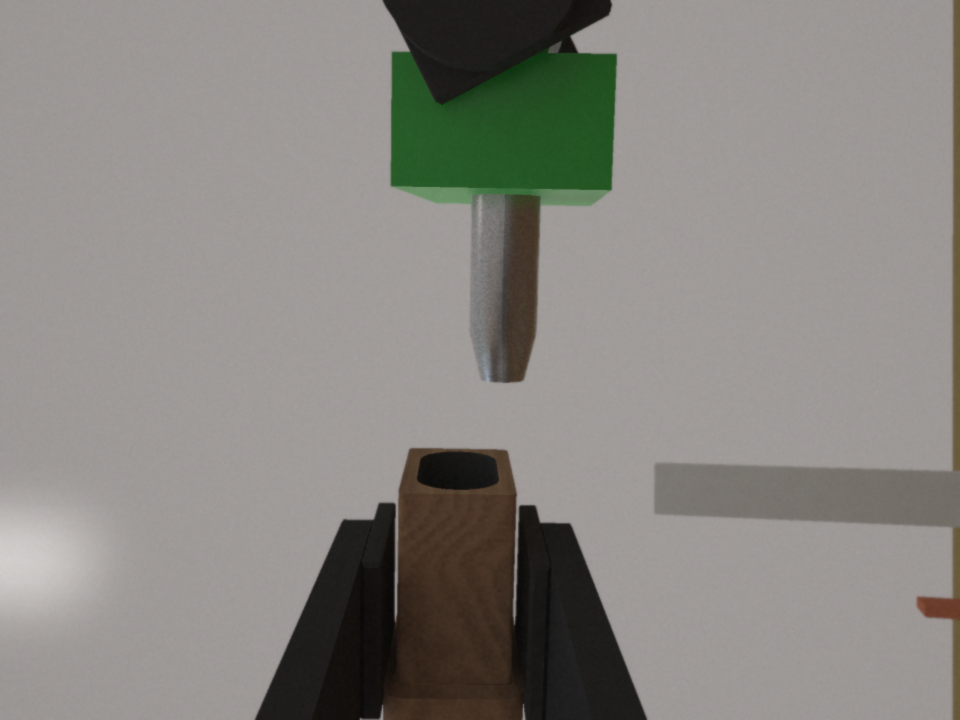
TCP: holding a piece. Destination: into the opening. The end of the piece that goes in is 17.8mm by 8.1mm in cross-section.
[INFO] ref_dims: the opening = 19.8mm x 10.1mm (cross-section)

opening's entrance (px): (458, 469)
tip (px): (503, 375)
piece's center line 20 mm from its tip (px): (507, 214)
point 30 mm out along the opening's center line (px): (463, 231)
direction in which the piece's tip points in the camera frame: [-0.02, 0.99, 0.13]
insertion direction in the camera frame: [-0.02, 0.99, 0.13]
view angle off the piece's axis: 81.6°
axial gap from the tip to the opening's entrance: 12 mm
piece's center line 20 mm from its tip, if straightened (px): (507, 214)

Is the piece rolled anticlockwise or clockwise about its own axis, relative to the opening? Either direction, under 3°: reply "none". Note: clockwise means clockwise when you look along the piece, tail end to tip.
clockwise

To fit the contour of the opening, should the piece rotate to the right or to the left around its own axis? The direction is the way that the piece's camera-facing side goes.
right

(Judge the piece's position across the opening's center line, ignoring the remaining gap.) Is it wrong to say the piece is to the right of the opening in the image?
No

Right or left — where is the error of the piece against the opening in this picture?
Right

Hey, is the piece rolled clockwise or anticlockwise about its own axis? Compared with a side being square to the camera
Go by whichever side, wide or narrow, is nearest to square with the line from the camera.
clockwise

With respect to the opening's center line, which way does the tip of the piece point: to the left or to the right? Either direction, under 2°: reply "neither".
neither

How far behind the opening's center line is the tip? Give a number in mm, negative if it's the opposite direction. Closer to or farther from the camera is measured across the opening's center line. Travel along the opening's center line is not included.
0
